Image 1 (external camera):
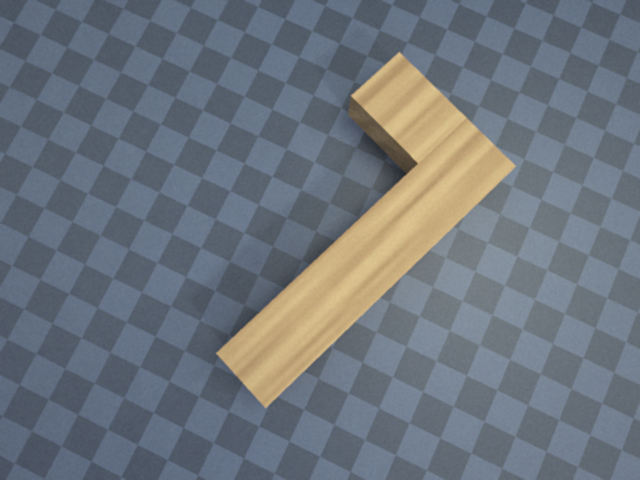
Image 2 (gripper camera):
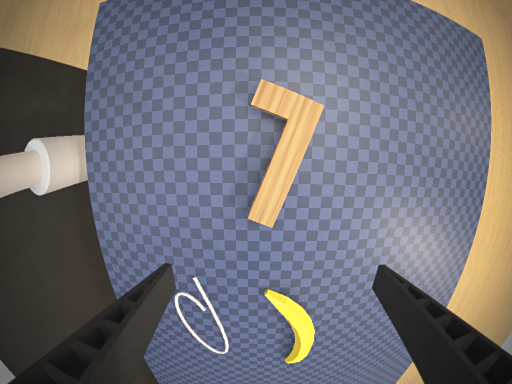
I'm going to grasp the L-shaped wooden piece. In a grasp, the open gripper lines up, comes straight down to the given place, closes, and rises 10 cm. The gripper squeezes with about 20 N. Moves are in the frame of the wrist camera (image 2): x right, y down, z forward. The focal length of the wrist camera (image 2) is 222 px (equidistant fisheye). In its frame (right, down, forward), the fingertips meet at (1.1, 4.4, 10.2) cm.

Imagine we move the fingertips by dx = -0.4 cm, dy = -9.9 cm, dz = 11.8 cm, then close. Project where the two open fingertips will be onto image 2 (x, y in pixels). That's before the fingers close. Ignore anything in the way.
(211, 137) and (313, 139)

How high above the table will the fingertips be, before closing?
0.7 cm

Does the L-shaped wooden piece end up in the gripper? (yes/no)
yes
